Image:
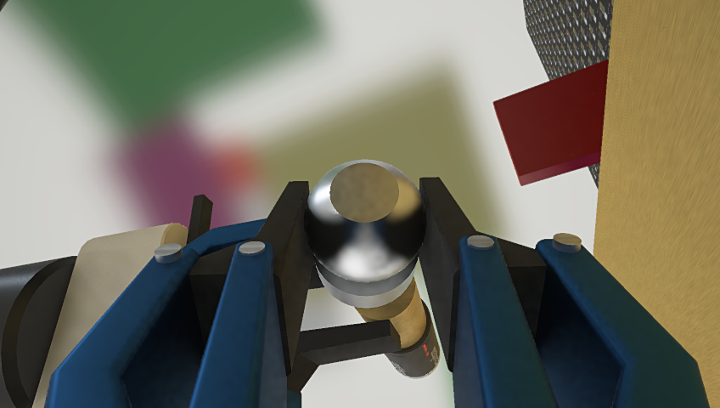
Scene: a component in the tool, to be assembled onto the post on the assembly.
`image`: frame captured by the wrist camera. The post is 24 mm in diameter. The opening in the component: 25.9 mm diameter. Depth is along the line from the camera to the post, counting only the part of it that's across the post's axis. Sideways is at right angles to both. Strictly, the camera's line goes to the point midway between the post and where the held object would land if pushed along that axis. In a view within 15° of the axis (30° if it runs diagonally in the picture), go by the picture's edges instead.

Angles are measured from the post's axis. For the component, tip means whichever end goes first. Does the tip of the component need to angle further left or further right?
Further right
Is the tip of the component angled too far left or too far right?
Too far left
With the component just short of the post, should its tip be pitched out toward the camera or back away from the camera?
Out toward the camera
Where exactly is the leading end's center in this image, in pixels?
[366, 259]
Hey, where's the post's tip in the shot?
[381, 286]
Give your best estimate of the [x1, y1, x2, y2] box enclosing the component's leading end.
[317, 215, 415, 308]
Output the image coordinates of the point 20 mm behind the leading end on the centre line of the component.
[365, 231]
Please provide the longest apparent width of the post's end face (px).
68
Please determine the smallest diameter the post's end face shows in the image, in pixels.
64
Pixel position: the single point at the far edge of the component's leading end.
[346, 219]
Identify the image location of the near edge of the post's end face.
[396, 315]
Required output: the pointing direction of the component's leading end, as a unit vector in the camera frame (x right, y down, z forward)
[0.03, 0.48, 0.88]
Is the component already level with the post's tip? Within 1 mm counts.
No
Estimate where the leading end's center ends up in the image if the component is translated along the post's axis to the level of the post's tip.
[379, 286]
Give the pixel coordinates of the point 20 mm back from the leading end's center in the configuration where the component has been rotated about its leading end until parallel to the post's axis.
[350, 230]
